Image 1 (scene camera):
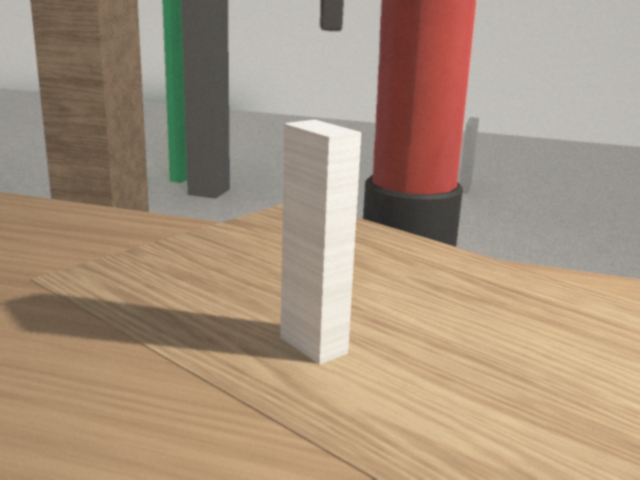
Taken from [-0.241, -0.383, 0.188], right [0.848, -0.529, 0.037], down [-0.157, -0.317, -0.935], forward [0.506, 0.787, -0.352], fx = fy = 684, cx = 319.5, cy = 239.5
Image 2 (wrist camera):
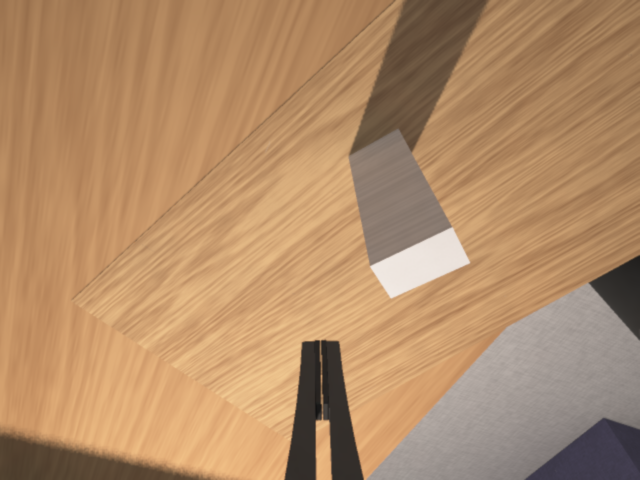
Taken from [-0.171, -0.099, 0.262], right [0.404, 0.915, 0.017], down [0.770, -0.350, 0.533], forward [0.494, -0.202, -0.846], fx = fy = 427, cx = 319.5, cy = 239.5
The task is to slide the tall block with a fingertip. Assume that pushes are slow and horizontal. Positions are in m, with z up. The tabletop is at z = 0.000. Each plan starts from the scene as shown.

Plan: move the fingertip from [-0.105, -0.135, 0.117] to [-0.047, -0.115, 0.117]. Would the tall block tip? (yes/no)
yes

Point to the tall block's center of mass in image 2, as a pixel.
[395, 197]

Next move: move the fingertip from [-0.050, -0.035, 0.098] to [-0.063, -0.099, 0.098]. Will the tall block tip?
Yes.
